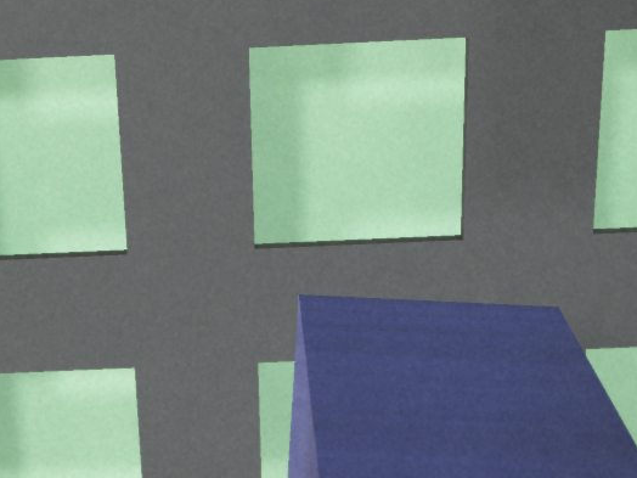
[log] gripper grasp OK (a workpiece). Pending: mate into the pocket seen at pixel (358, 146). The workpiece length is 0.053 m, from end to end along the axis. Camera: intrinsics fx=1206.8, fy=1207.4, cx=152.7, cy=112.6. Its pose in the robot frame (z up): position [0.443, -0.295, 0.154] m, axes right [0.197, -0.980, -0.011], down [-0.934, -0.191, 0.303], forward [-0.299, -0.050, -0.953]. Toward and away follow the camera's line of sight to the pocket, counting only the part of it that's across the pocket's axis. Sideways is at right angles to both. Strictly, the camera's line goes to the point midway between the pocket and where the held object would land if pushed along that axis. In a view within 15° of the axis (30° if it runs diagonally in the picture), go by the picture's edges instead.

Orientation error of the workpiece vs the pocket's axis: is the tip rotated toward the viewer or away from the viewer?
away
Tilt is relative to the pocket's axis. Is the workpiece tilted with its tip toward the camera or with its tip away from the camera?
It's tilted 2° with its tip away from the camera.
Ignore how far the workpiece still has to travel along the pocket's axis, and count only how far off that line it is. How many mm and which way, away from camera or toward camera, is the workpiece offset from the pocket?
19 mm away from the camera.
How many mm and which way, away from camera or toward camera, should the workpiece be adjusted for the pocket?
19 mm toward the camera.
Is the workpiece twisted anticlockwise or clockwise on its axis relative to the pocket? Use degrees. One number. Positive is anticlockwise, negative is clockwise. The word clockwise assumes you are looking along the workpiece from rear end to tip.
-4
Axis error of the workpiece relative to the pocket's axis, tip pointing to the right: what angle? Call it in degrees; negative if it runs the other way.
+3
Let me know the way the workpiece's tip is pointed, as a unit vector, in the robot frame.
[0.01, -0.06, -1.00]
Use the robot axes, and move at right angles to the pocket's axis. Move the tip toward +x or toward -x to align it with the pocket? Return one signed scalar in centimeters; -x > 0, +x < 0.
-1.9
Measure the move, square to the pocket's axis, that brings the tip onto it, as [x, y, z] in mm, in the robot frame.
[19.4, 5.9, 0.0]
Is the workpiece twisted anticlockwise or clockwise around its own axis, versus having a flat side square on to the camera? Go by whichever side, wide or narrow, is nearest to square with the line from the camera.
clockwise
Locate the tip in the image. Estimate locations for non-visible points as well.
[415, 410]
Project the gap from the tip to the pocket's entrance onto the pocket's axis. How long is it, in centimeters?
3.9 cm
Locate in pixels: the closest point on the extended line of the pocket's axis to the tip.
[410, 257]
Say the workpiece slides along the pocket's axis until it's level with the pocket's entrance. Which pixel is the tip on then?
[365, 271]
